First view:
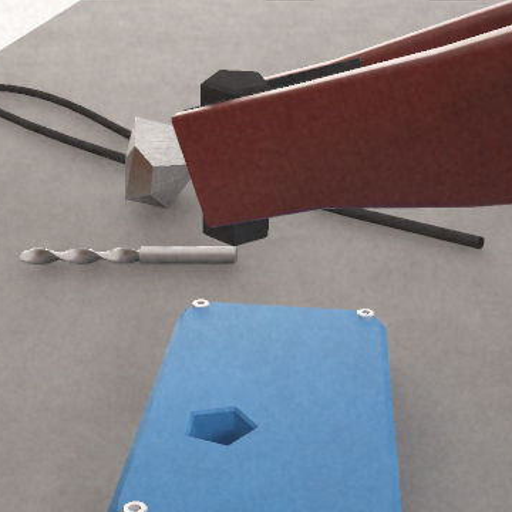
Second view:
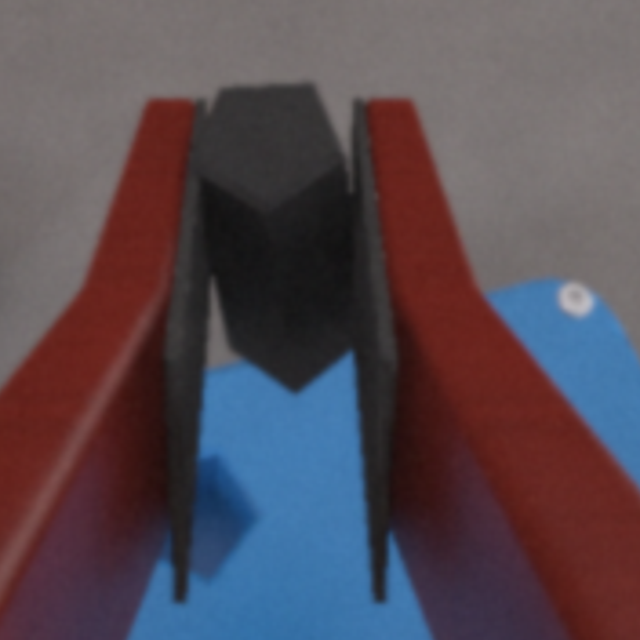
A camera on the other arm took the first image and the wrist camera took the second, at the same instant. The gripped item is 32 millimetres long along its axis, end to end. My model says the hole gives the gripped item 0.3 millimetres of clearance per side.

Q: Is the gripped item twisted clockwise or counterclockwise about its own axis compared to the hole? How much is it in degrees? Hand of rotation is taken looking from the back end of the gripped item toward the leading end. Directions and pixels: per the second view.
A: clockwise, 16°

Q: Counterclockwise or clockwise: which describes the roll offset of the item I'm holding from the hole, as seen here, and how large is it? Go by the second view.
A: Clockwise, 16°.

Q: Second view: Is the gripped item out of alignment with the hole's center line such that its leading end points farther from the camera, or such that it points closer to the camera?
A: farther

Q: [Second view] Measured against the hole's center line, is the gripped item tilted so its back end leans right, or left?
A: left

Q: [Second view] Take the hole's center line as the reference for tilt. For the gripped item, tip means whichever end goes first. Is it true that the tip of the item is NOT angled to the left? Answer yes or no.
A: yes

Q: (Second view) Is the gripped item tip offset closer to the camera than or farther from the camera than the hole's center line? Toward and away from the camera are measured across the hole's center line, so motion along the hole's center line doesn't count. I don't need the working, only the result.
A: farther

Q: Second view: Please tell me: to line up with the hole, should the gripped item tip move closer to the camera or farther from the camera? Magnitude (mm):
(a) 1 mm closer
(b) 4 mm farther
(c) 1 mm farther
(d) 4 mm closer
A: a

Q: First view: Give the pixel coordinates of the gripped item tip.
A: (236, 232)

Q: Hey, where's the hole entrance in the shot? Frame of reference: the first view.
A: (219, 424)

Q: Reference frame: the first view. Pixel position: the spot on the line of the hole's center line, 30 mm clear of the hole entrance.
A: (221, 293)

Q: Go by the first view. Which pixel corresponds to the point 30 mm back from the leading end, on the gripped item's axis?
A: (236, 89)

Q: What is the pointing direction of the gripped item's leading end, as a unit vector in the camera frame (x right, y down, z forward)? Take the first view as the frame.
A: [-0.07, 0.86, 0.51]

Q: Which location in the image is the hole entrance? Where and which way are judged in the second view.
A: (195, 511)

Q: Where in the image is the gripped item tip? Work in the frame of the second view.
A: (295, 328)

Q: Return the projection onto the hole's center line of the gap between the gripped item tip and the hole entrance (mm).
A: 39 mm

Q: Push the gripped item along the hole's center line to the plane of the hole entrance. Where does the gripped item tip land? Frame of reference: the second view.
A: (283, 499)

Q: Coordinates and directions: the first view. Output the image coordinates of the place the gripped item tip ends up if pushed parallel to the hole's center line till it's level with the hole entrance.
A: (233, 399)

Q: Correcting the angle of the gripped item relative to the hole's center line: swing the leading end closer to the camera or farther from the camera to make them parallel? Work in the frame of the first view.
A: closer

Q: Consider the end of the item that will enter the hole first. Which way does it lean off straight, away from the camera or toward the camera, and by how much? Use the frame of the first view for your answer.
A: Away from the camera, 7°
